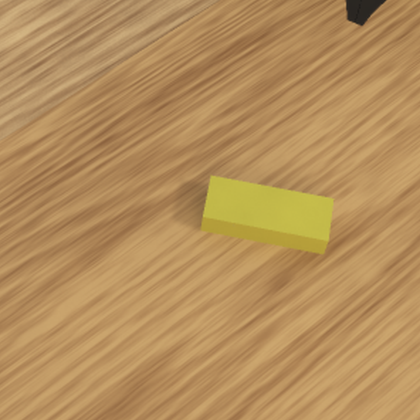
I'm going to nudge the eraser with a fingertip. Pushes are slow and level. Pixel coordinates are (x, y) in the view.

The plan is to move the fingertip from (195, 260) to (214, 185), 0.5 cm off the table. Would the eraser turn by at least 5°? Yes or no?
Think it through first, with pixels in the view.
In the view, it goes mostly up.
The center of mass is at (266, 214).
The push's line passes left of the center of mass.
Pushing up, left of the center of mass, turns it clockwise.
Answer: Yes
